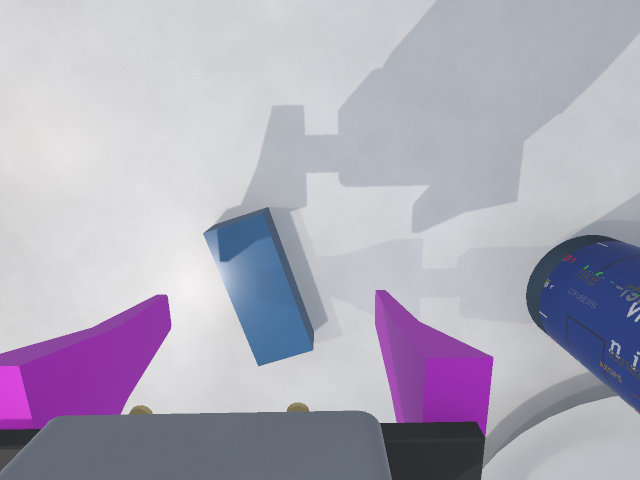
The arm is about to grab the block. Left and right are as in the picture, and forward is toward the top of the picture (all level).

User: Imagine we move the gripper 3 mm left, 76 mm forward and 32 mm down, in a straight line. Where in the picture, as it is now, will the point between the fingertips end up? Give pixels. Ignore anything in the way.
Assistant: [268, 131]

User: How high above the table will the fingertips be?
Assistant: 32 mm

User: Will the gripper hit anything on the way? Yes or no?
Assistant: No
